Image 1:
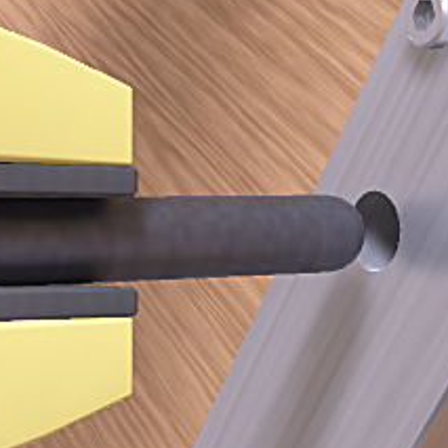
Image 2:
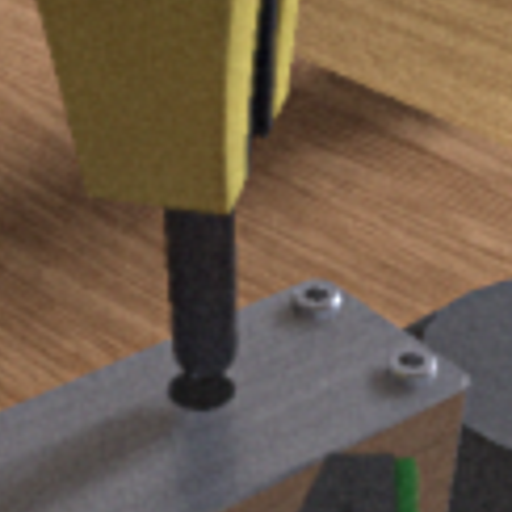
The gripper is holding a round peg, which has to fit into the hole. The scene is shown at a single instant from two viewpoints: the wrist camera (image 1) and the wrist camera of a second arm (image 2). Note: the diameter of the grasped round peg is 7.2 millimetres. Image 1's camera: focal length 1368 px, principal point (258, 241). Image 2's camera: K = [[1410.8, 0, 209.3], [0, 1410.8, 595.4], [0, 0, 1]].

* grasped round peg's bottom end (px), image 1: (356, 232)
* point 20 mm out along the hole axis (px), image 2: (199, 227)

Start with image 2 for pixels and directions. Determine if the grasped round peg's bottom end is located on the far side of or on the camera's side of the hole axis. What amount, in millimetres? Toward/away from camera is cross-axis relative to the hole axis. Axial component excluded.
camera's side, 0.3 mm
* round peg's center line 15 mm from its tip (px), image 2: (200, 252)
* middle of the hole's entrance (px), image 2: (200, 389)
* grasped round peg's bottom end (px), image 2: (206, 371)

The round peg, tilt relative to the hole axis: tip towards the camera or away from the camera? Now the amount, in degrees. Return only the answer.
away, 1 deg
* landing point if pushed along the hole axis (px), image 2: (206, 391)
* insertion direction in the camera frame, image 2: [0.00, 0.71, 0.71]
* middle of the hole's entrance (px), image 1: (373, 231)
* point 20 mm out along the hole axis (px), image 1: (194, 230)
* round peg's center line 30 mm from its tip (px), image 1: (62, 240)
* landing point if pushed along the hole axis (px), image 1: (378, 232)

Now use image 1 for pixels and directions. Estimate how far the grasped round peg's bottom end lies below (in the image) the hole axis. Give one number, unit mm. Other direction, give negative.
+0.2
